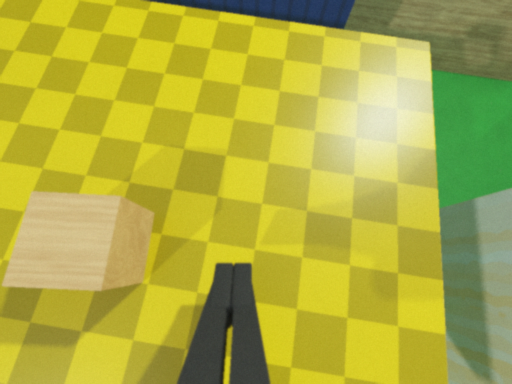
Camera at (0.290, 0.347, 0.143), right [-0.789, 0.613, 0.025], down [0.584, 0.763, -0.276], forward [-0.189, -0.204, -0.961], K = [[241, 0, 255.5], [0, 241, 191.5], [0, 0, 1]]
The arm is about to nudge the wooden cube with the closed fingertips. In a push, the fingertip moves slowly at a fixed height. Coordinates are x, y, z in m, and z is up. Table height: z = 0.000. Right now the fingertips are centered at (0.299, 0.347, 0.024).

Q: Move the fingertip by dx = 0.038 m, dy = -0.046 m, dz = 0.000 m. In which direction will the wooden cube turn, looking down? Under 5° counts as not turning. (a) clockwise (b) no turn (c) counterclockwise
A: b

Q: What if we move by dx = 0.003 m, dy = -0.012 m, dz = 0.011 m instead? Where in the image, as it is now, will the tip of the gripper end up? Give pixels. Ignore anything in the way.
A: (211, 254)

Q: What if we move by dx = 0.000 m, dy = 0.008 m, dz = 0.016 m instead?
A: (244, 292)

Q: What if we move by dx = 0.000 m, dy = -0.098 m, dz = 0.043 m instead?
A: (72, 62)

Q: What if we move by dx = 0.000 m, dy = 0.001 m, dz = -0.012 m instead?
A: (236, 273)

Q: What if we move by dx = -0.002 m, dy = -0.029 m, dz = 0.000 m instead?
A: (202, 221)
